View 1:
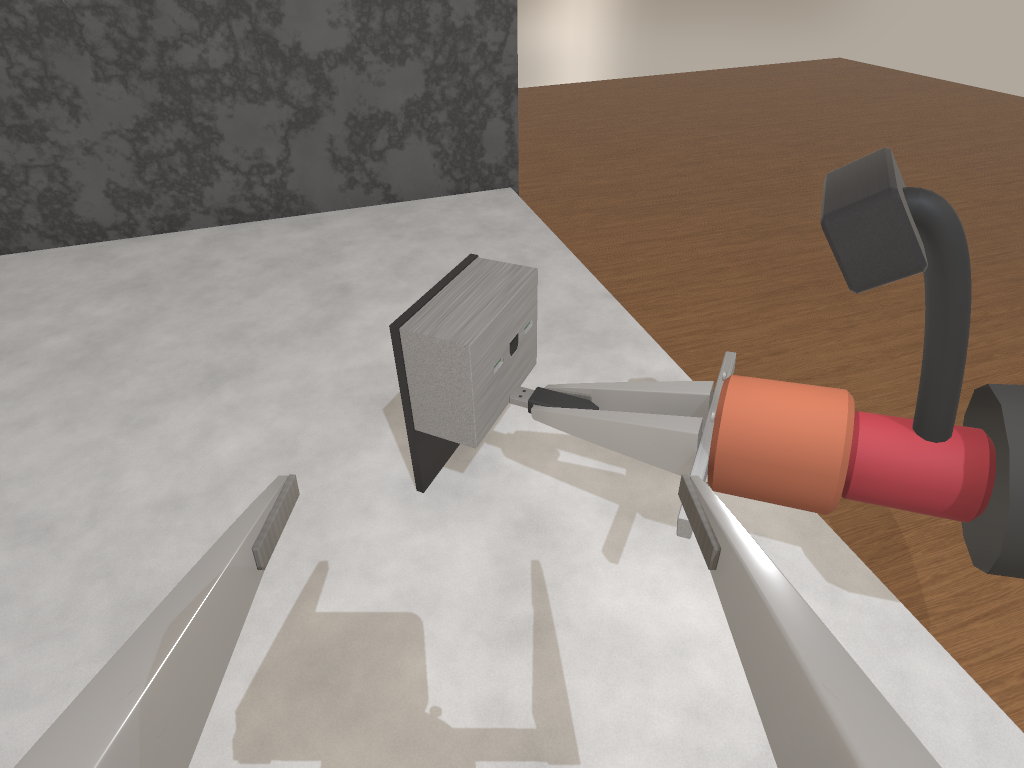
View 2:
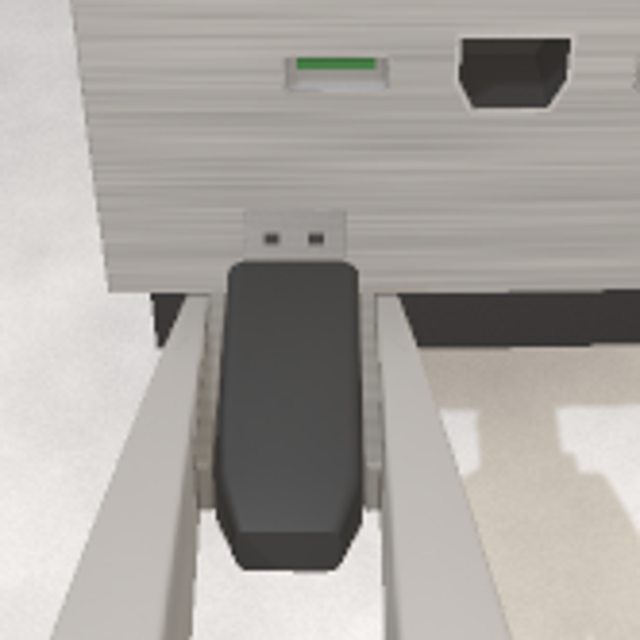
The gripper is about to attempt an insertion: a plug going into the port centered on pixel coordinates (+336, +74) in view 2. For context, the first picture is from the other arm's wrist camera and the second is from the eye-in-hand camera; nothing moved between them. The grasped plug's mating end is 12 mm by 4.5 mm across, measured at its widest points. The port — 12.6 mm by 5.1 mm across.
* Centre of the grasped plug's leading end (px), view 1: (513, 394)
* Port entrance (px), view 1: (498, 365)
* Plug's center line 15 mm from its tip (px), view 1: (537, 400)
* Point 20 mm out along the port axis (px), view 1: (530, 373)
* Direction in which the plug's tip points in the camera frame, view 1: [-0.91, -0.24, 0.35]
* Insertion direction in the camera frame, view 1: [-0.91, -0.24, 0.35]
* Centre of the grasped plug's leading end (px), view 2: (295, 221)
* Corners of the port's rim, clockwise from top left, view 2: (284, 57), (387, 56), (387, 91), (284, 91)
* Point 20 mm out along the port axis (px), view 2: (337, 178)
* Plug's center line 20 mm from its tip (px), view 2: (292, 339)
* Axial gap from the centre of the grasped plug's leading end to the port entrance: 11 mm
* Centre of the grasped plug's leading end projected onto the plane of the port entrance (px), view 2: (296, 163)
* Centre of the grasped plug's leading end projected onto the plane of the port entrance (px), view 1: (495, 389)

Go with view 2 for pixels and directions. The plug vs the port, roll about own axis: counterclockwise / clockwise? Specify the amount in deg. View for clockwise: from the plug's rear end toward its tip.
0 degrees

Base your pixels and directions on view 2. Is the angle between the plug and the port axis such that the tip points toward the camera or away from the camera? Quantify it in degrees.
0 degrees

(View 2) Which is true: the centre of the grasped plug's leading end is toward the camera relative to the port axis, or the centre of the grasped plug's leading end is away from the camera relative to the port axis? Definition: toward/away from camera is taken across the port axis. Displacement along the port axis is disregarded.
Away

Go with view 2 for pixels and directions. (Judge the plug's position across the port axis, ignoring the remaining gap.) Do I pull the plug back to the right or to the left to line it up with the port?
right

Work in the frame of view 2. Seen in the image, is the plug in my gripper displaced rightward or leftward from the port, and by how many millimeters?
Leftward, 5 mm
